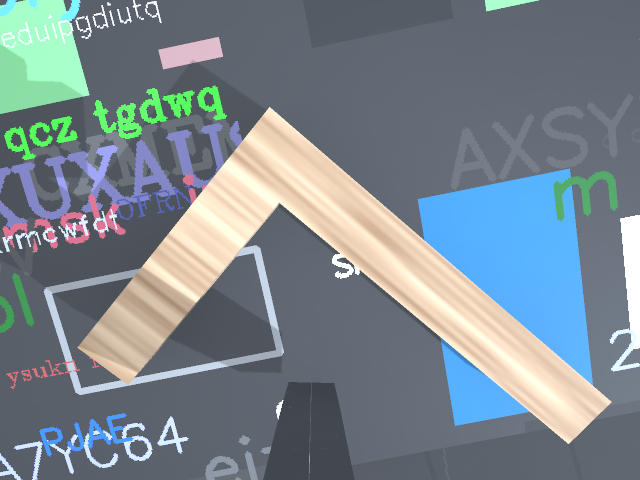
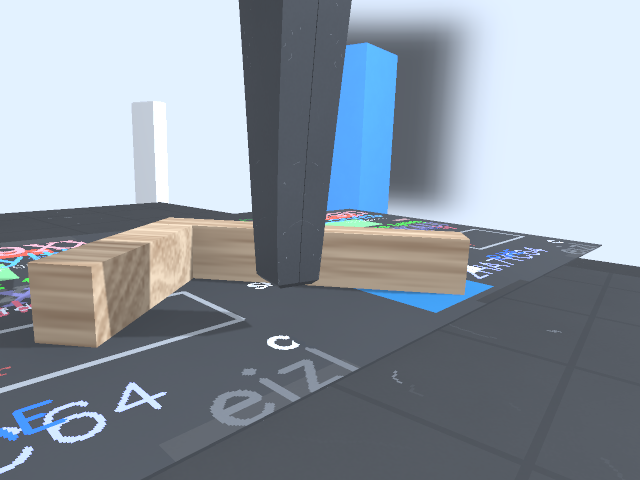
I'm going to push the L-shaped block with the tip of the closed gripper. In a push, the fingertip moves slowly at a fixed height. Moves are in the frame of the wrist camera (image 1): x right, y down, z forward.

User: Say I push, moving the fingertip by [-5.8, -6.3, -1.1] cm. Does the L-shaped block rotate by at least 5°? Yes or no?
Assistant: Yes

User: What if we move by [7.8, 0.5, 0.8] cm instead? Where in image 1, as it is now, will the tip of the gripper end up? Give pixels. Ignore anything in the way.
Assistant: [536, 408]
